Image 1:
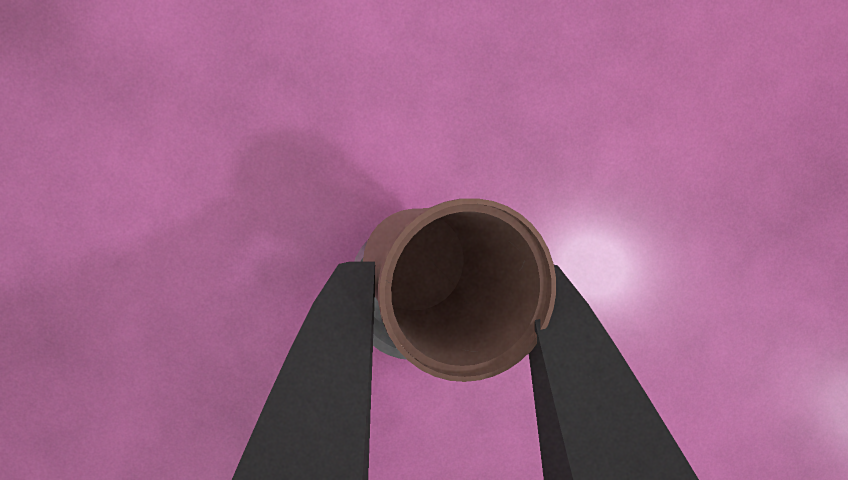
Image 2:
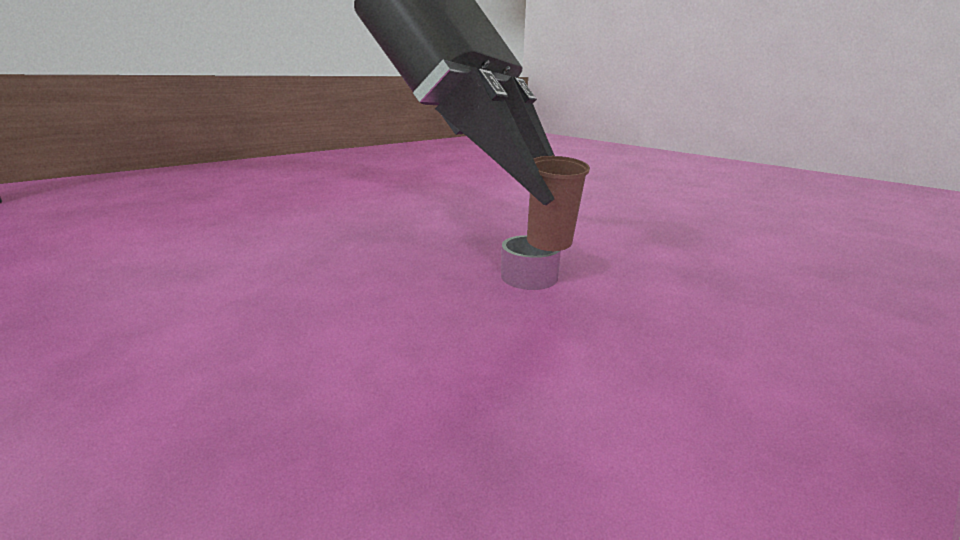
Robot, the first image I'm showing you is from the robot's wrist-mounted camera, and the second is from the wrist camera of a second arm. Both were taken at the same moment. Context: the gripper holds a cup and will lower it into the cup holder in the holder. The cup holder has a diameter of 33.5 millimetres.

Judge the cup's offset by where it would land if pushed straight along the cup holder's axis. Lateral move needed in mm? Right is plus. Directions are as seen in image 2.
-11 mm
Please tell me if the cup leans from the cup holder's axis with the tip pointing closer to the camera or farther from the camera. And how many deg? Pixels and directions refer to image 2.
7° farther
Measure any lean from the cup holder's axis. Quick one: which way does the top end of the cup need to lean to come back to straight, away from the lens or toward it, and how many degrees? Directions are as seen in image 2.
Away from the lens, 7°
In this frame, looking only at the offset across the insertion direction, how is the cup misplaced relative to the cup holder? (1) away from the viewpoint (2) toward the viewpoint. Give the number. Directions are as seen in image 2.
2
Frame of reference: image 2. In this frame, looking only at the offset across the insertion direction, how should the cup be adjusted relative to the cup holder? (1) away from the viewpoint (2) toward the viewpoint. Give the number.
1
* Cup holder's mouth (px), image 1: [416, 296]
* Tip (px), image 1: [415, 261]
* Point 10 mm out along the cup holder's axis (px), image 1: [420, 305]
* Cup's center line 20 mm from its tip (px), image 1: [433, 270]
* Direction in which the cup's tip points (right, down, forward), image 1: [-0.23, -0.08, 0.97]
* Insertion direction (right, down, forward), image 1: [-0.12, -0.14, 0.98]
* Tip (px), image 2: [549, 239]
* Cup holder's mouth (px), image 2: [531, 245]
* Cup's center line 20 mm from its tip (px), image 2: [553, 211]
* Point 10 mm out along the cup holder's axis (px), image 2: [532, 231]
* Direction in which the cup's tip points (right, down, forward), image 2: [-0.02, 0.84, 0.54]
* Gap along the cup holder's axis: 0.6 cm
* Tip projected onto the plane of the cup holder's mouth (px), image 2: [548, 247]
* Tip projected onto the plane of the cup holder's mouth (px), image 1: [413, 257]
